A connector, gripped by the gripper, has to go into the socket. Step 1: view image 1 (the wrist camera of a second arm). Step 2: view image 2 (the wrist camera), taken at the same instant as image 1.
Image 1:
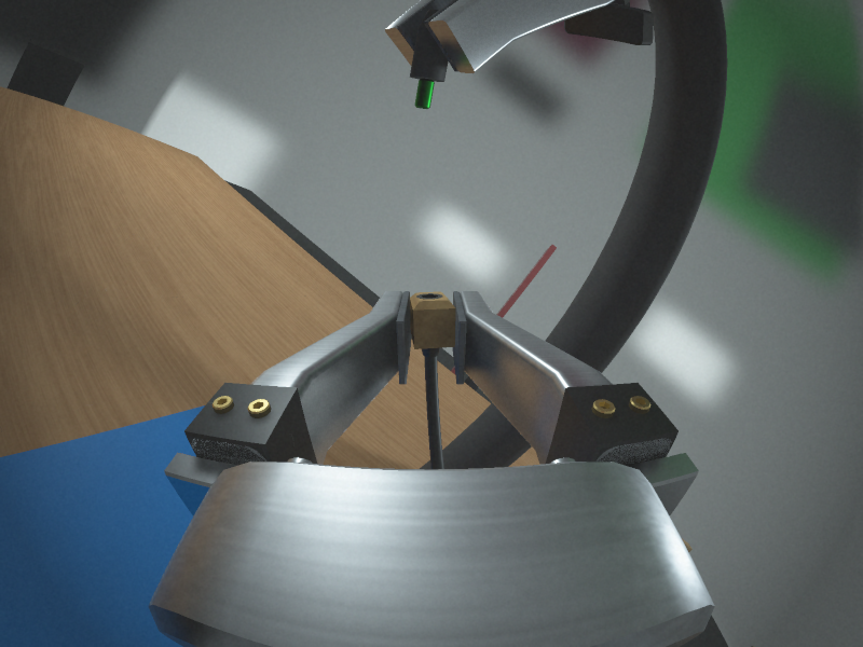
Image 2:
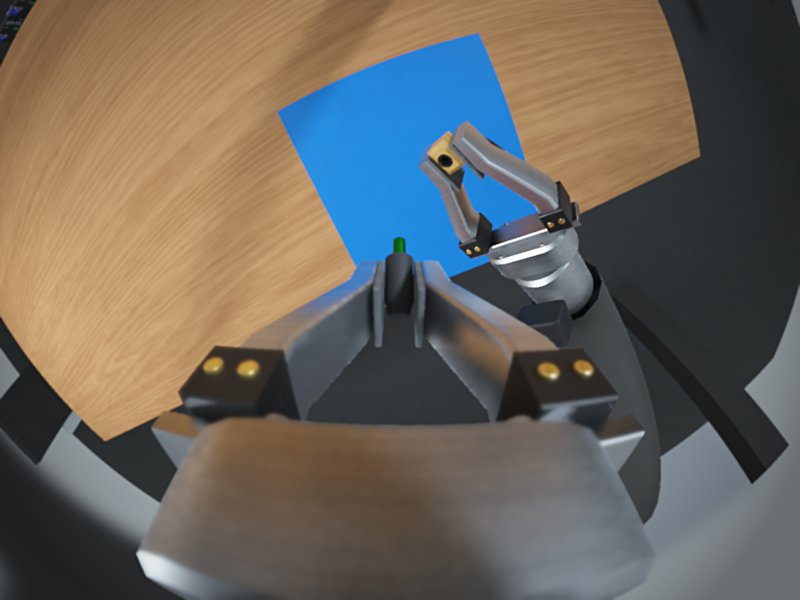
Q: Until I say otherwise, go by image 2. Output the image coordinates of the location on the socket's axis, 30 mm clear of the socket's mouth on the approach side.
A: (429, 190)

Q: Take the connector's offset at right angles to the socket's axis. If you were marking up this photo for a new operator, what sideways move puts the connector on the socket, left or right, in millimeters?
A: Right, 1.5 mm

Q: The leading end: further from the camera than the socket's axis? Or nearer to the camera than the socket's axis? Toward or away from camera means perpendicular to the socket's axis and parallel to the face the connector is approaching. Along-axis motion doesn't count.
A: Further

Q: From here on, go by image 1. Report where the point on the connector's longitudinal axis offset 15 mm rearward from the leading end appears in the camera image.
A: (428, 68)

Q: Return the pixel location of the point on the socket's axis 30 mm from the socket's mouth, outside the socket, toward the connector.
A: (428, 210)

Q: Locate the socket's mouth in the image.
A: (429, 296)

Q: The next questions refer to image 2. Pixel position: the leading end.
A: (399, 239)

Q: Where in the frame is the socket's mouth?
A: (445, 161)

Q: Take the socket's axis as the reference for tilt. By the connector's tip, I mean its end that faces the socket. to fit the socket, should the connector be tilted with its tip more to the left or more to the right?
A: right

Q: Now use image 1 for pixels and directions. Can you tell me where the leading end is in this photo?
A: (422, 108)

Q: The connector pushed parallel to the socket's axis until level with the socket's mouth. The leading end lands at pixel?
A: (425, 295)

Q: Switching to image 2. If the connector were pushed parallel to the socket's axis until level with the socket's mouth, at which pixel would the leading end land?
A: (442, 161)

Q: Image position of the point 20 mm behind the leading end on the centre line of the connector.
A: (399, 278)

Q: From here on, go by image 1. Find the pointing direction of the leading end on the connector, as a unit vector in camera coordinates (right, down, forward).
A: [-0.16, 0.79, 0.59]

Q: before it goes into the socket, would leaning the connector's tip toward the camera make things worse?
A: no
